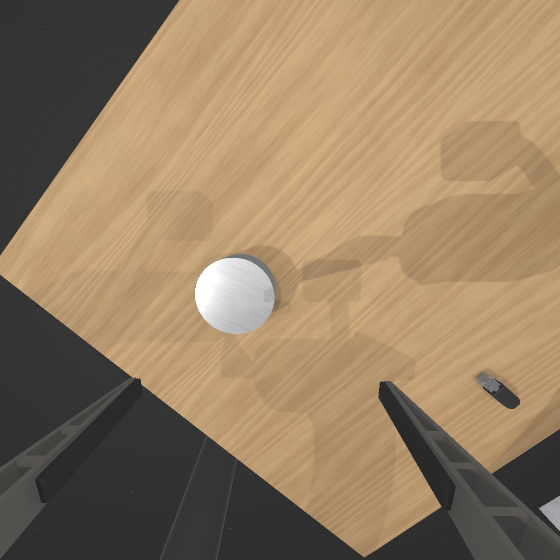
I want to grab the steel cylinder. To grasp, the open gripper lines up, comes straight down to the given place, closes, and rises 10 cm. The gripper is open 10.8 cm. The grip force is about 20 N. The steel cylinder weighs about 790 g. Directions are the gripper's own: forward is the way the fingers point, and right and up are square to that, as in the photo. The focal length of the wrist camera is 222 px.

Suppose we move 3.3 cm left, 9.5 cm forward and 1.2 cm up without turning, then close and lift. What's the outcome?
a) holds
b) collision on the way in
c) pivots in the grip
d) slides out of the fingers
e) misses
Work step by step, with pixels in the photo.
Open fingertips: (170, 299) and (295, 300)
Their height above the table: 1.9 cm
Way in: clear.
The fingers overlap it by 1.3 cm from their tips.
Width at the pads: 6.3 cm
Once gripped, the pads press on it about 5° from head-on.
Weight: about 790 g
Center of mass: (238, 292), 0.6 cm horizontally from the middle of where it's gripped
The pads can hold that.
Answer: a
